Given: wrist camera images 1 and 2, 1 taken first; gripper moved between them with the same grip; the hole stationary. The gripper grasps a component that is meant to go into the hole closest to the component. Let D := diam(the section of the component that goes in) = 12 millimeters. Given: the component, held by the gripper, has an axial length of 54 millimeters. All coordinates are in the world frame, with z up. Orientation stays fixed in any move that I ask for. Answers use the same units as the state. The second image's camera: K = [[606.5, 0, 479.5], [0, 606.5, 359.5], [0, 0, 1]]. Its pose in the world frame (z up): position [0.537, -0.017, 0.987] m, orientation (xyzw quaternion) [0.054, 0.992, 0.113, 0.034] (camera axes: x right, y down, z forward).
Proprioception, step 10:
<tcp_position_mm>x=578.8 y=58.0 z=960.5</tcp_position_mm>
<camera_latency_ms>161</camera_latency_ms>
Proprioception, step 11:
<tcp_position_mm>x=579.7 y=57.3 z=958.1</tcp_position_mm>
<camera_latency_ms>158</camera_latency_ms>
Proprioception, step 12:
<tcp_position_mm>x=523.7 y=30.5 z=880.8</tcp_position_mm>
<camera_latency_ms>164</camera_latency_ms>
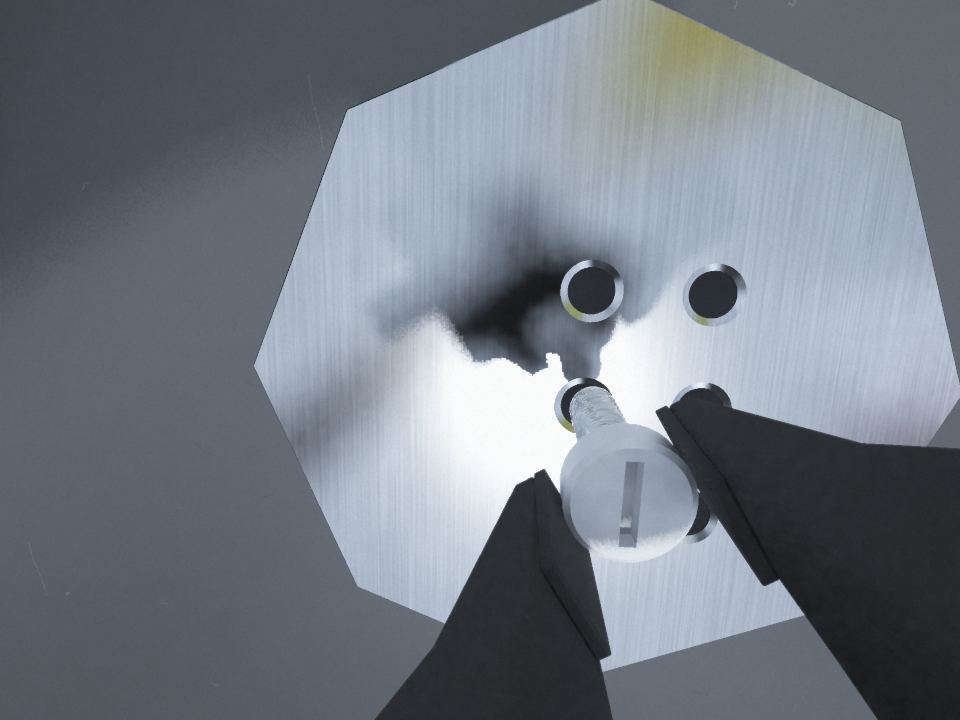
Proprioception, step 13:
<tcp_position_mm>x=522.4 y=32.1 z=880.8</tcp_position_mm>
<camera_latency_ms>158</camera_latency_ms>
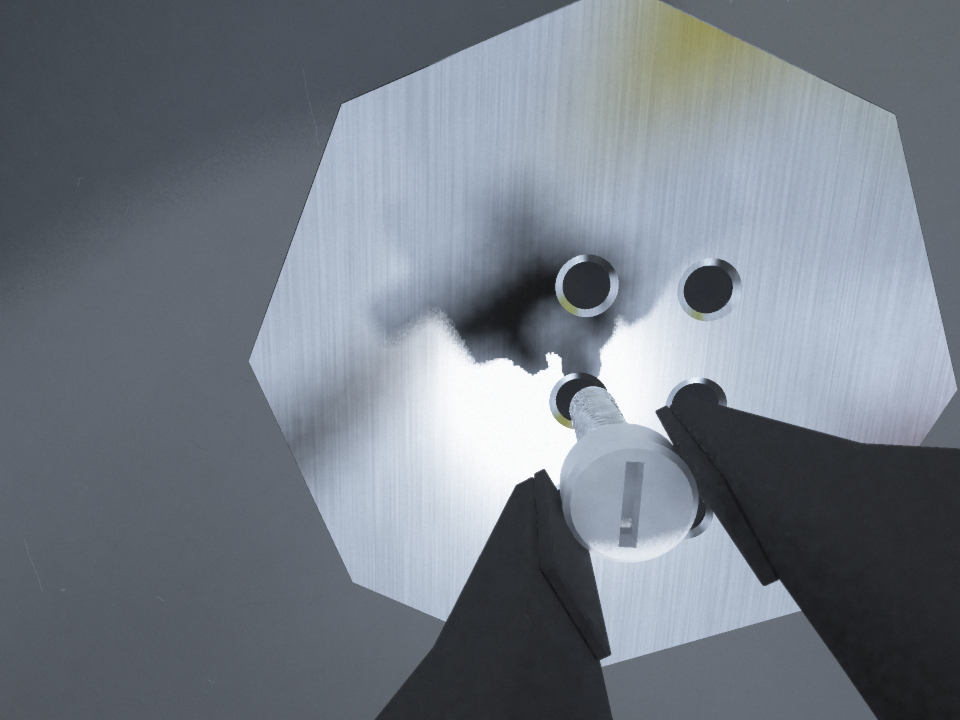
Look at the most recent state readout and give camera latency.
158 ms

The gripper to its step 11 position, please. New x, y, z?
x=579.7 y=57.3 z=958.1
